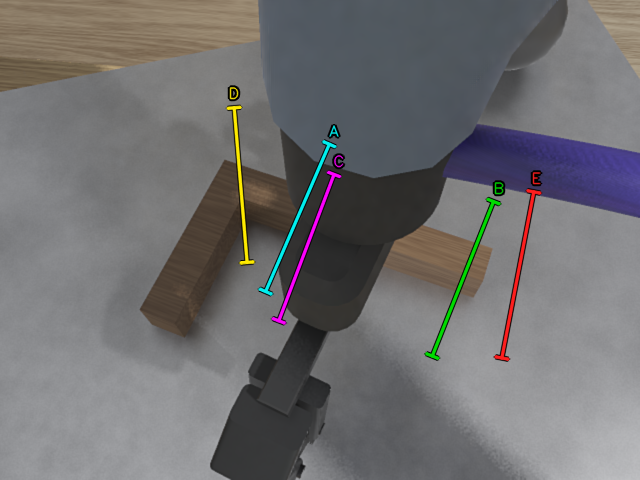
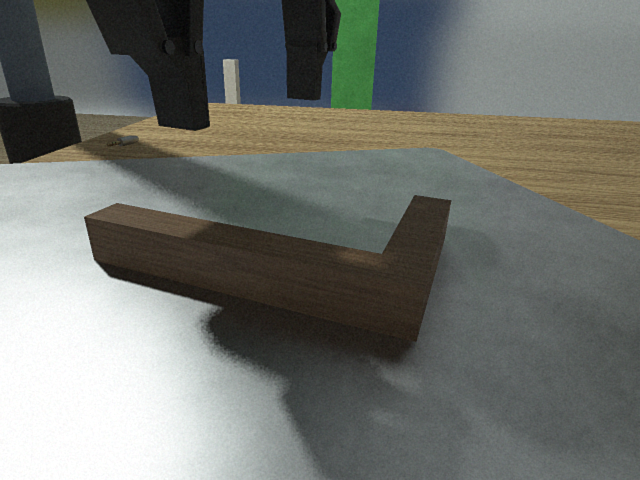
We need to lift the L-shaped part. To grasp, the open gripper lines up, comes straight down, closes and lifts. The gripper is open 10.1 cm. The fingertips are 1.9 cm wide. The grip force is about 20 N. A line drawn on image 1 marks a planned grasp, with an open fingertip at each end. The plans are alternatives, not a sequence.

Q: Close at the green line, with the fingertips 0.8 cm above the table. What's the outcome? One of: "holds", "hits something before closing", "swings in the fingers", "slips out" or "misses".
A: holds

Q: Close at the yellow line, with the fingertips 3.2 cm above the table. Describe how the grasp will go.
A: The fingers miss it, and close on air.

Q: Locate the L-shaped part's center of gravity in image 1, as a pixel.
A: (297, 237)

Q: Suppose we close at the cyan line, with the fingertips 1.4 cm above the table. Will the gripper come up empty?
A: No
